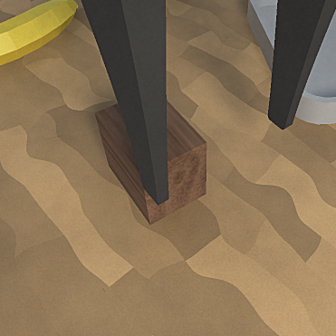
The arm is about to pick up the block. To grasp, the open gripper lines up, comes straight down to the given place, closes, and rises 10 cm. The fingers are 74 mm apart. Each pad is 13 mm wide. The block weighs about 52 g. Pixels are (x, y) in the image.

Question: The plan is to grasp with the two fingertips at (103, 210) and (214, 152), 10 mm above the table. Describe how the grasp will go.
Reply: It's held firmly, and lifts cleanly.
